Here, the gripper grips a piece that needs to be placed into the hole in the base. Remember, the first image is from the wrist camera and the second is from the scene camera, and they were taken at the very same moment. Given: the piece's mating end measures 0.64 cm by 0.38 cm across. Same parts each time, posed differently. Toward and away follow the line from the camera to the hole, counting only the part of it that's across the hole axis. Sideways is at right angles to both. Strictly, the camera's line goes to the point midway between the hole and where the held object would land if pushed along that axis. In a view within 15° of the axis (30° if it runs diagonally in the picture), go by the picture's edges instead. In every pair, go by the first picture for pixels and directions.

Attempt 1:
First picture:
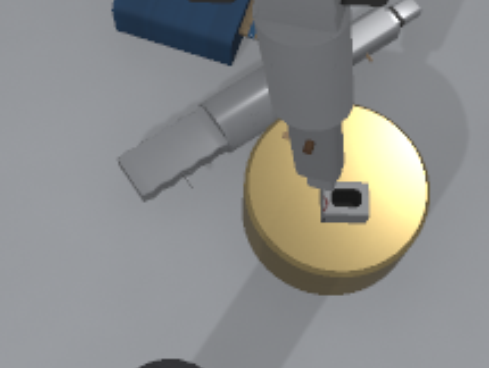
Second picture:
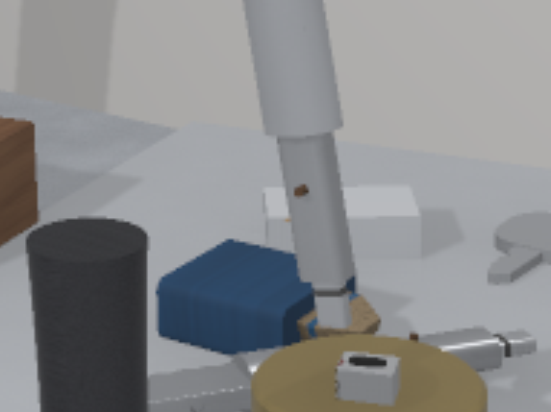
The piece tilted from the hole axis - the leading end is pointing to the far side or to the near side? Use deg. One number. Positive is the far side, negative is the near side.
-0.4
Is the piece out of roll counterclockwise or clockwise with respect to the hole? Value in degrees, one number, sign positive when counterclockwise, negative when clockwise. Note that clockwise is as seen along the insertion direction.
-16.0
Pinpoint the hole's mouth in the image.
(346,197)

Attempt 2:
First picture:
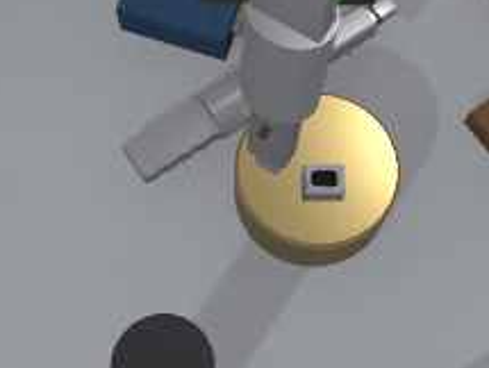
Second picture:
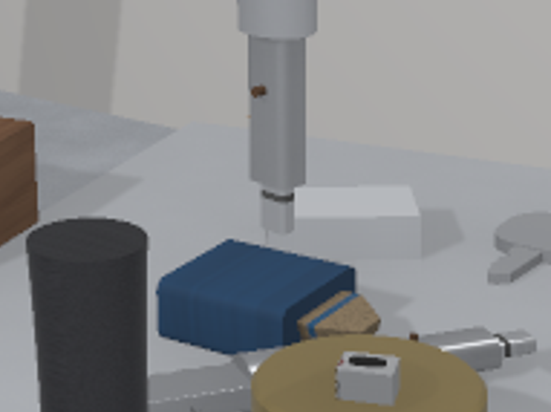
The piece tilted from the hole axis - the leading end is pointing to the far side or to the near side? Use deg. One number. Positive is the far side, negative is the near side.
-0.9
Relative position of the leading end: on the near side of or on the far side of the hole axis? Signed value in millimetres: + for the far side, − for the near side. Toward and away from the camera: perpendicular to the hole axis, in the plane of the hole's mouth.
-9.5
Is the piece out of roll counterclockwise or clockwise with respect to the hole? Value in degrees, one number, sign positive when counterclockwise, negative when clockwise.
-31.6
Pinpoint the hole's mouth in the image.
(324,178)

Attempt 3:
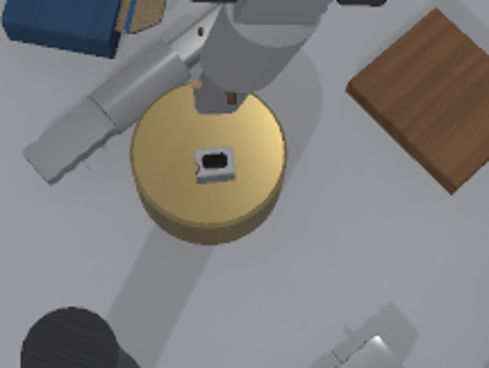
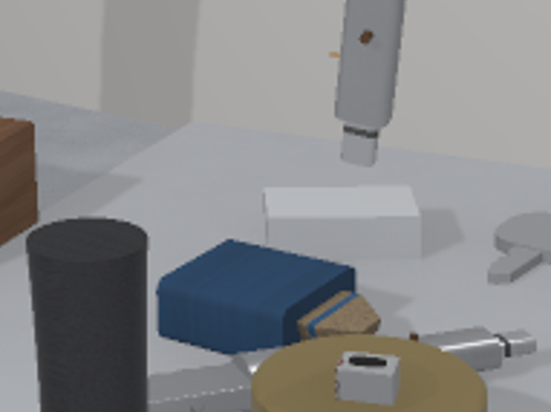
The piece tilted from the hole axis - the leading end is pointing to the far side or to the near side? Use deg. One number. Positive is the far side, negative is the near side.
9.1
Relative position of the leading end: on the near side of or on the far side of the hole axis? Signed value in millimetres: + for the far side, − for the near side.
-1.0
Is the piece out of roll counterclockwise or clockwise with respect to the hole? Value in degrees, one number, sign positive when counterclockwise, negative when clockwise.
-3.6
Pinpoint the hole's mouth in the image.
(214,161)
